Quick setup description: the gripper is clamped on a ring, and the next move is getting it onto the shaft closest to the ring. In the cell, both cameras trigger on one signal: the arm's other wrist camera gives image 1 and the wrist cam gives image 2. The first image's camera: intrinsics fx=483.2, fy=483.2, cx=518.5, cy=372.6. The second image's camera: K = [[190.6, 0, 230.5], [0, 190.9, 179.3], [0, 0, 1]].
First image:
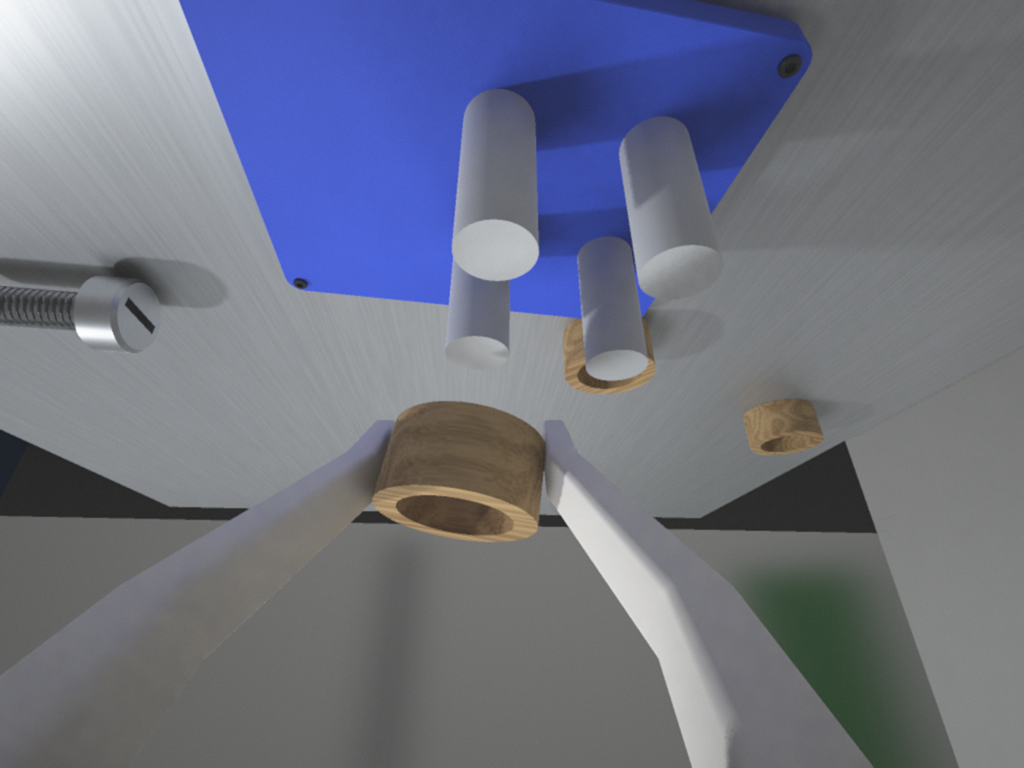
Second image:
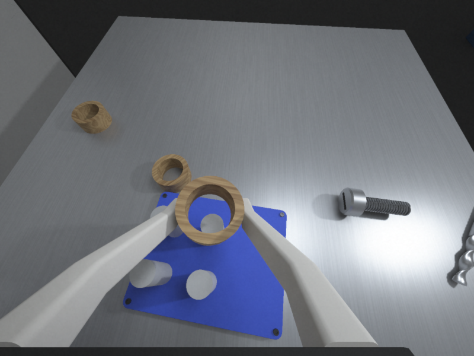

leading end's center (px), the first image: [470, 439]
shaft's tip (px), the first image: [477, 353]
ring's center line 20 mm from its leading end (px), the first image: [456, 510]
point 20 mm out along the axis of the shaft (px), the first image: [474, 414]
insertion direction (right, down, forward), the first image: [0.00, -0.87, 0.49]
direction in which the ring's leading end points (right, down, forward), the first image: [0.13, -0.82, 0.55]
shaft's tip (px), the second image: [212, 225]
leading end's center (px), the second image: [209, 214]
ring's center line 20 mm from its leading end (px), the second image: [210, 208]
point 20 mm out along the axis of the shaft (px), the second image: [209, 218]
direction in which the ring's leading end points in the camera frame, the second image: [-0.13, 0.36, 0.92]
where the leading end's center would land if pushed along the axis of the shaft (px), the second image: [212, 223]
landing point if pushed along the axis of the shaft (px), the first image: [475, 355]
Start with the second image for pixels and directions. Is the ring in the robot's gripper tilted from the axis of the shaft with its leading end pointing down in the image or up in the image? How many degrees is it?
up, 5 degrees
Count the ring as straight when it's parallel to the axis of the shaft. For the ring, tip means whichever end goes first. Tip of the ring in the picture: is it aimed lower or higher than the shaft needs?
higher
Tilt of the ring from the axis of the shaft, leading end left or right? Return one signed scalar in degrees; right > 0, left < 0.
-7
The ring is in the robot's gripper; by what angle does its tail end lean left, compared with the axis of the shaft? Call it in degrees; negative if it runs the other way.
-7
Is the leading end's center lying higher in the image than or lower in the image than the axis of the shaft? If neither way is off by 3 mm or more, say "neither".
neither
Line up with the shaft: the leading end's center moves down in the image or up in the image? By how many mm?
down, 1.1 mm
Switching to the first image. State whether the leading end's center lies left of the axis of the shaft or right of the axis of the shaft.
left
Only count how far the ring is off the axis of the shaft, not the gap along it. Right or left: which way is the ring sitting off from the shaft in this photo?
left
